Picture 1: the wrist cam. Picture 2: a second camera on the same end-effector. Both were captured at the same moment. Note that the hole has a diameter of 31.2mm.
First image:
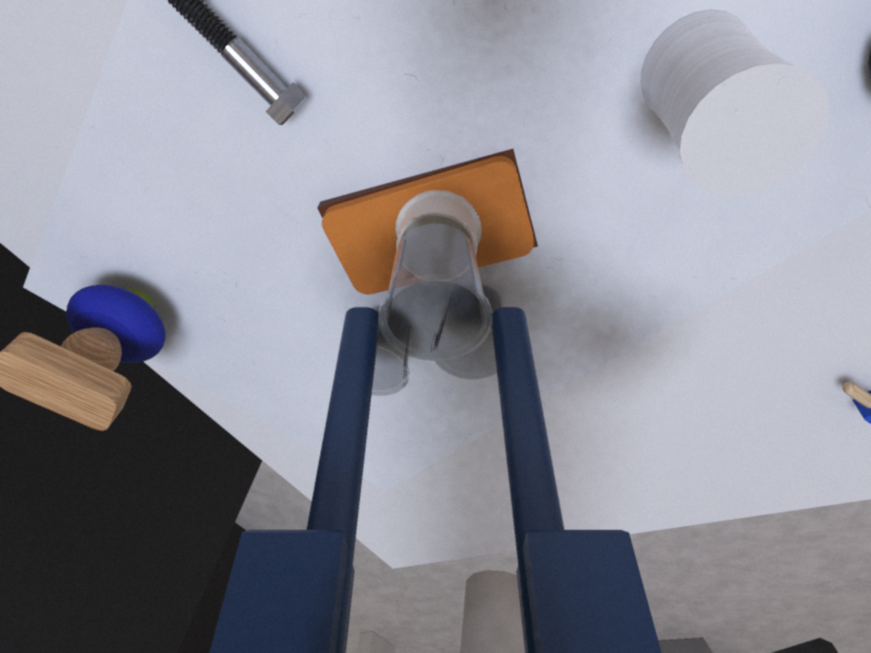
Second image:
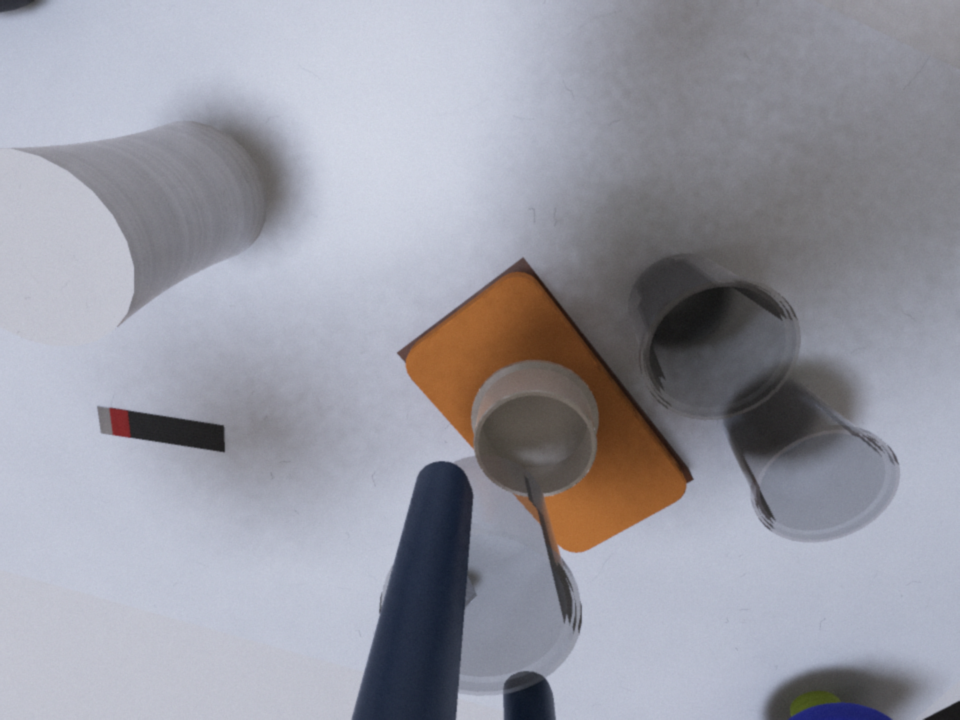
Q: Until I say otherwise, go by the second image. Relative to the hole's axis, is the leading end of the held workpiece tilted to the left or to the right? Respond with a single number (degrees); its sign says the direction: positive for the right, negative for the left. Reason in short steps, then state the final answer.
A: Leading end at (484, 510)
30 mm back along its center line: (481, 597)
If it were straight, that would be at (472, 607)
The difference has a component of 7.8 px to the right
At about 5.27 px/mm, that's 7.8 / 5.27 = 1.5 mm
Its tail end leans asin(1.5 / 30) = 3° that way, so its leading end points to the left
=> -3

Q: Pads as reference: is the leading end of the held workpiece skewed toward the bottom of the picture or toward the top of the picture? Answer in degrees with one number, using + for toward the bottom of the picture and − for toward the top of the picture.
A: 0

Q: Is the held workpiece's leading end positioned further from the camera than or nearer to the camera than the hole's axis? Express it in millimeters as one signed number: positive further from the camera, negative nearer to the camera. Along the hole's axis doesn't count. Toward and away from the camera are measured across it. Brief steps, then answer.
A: The second image: leading end at (484, 510), hole at (534, 446)
The first image: leading end at (435, 257), hole at (436, 249)
Let g be the gap along the axis, d the offset away from the second image's camera, and s the offset to the right in the second image
s ≈ -11.8 mm
In the second image it looks 15.0 mm out along the axis: 0.51 g + 0.86 d + 0.06 s = 15.0
In the first image it looks 2.8 mm out along the axis: 0.52 g - 0.23 d + 0.82 s = 2.8
Solving: g = 25.4 mm, d = 3.2 mm
=> 3.2

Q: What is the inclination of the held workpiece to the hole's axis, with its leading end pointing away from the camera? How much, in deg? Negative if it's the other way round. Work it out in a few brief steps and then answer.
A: If it were straight, the held workpiece would be seen about 37° from end-on
It's seen about 32° from end-on
Its tail end leans 37 - 32 = 5° nearer to the camera, so its leading end points further from the camera
=> 5
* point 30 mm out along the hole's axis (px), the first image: (431, 291)
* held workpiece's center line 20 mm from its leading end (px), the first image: (435, 292)
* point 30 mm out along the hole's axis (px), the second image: (535, 514)
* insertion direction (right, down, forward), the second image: [0.08, -0.38, 0.92]
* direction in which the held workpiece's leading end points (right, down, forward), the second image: [0.03, -0.30, 0.95]
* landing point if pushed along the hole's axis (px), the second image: (491, 454)
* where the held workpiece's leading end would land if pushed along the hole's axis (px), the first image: (439, 223)

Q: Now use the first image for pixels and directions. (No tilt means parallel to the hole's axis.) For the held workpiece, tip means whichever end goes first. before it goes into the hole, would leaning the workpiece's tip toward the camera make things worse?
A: yes

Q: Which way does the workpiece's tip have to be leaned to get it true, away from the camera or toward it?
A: Away
